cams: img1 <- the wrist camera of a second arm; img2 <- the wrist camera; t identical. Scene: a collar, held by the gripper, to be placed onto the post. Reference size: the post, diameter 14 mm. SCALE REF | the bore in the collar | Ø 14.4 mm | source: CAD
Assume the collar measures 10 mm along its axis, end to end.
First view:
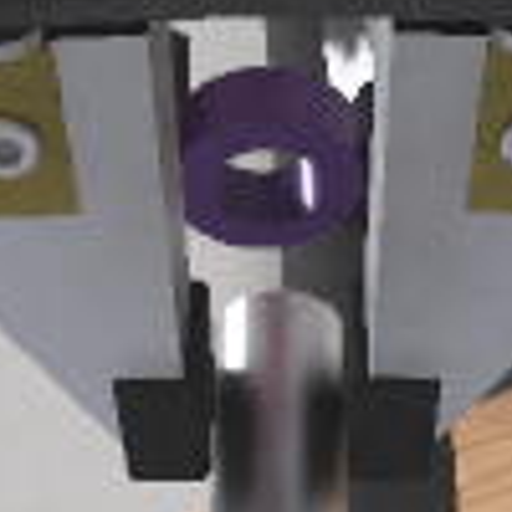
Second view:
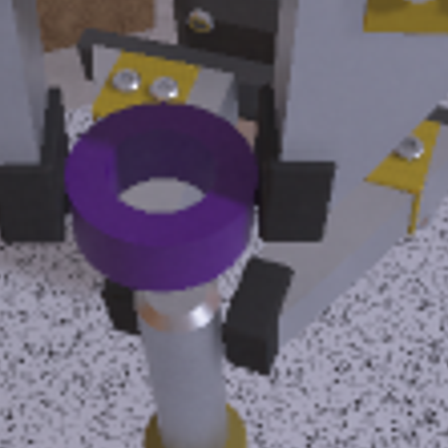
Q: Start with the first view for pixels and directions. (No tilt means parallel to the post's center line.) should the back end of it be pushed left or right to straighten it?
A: right
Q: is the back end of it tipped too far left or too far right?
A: left
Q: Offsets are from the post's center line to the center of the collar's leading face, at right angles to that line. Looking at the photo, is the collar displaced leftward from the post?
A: Yes
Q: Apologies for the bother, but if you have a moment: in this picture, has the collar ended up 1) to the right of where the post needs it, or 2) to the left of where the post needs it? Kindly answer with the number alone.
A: 2
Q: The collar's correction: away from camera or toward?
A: Toward the camera.
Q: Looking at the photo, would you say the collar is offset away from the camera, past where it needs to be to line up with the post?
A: Yes
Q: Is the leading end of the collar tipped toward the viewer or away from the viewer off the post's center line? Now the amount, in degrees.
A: Away, 2°
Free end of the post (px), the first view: x=280, y=317
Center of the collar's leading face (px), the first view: x=267, y=188
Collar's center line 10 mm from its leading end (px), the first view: x=264, y=135
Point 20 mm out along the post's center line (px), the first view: x=281, y=191
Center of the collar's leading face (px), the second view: x=162, y=218
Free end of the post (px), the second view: x=176, y=290
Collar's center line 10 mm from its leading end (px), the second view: x=161, y=170
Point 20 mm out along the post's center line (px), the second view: x=166, y=212
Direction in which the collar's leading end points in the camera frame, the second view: [0.01, 0.53, 0.85]
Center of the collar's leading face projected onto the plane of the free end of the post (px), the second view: x=175, y=318
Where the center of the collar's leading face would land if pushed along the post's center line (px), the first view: x=264, y=344
